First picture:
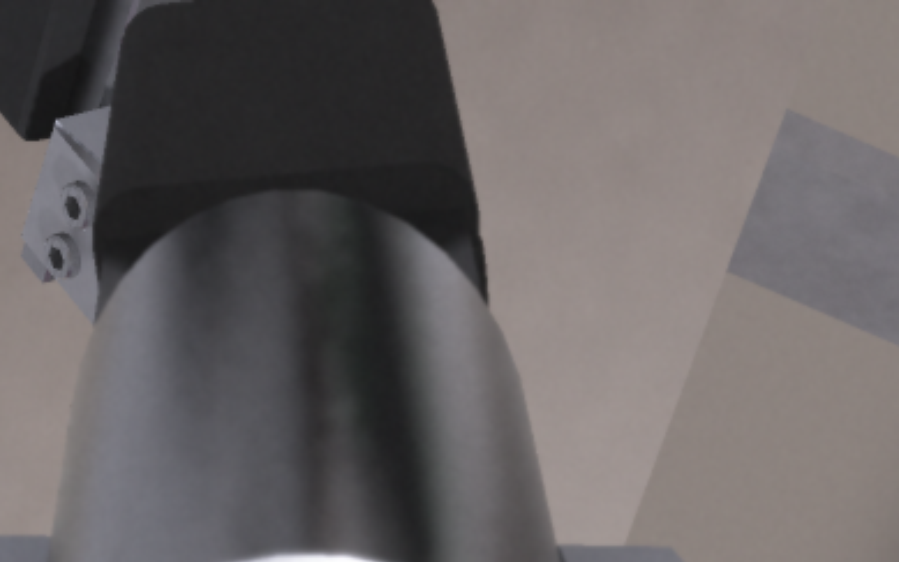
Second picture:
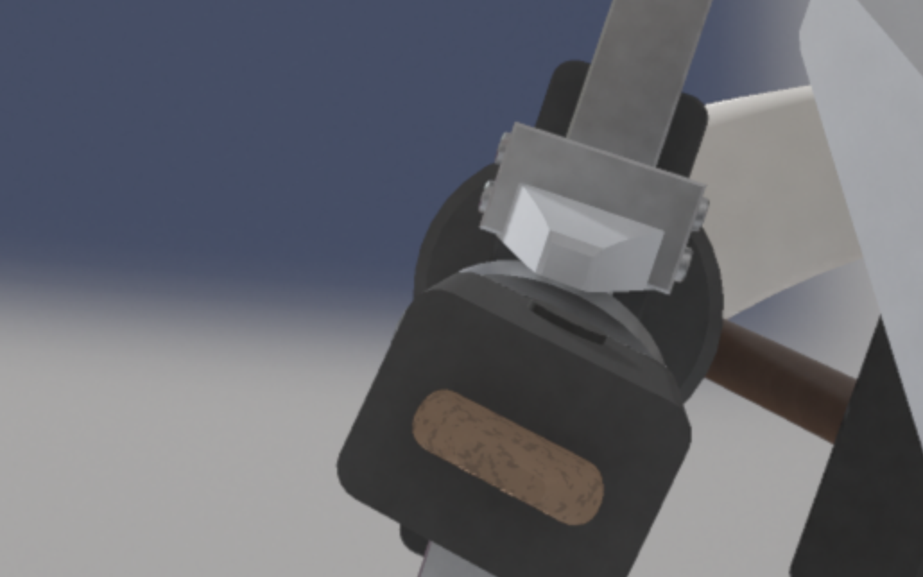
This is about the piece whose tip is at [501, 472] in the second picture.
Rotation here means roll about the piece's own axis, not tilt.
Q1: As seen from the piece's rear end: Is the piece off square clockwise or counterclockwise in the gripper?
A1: counterclockwise
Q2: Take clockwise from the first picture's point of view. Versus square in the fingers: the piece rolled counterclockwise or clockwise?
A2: counterclockwise
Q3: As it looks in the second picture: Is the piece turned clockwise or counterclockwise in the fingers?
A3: clockwise
